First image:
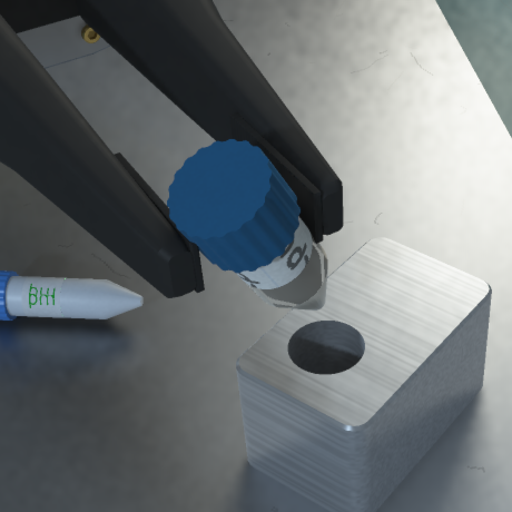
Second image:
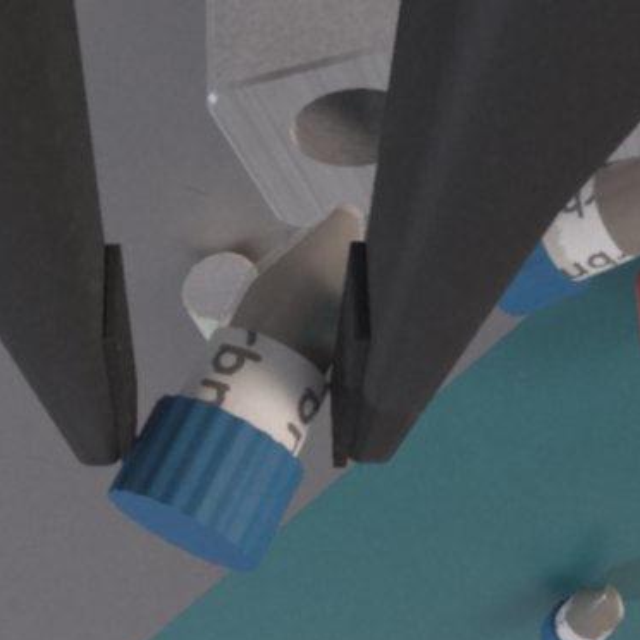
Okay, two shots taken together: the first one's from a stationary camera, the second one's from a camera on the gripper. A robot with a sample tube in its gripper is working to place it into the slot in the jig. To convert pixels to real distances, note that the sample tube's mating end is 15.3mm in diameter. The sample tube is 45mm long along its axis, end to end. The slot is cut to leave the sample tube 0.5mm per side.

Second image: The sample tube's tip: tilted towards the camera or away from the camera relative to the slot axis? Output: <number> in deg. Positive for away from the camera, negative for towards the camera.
-3.9

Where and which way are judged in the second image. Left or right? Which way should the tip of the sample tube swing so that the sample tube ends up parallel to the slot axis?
left

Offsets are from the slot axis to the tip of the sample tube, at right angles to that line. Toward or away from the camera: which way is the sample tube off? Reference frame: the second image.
Toward the camera

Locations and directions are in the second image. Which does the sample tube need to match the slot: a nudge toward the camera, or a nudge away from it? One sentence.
It needs a nudge away from the camera.
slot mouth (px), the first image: [326, 346]
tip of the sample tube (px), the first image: [316, 301]
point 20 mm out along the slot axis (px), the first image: [323, 274]
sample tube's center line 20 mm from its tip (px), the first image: [277, 256]
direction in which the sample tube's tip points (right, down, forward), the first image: [0.31, 0.40, 0.87]
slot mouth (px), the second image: [355, 129]
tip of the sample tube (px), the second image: [349, 211]
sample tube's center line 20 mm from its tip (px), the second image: [277, 349]
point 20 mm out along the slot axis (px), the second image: [362, 266]
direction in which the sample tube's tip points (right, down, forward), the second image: [0.45, -0.86, 0.25]
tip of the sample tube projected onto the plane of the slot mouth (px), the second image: [345, 125]
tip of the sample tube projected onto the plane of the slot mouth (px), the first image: [319, 346]
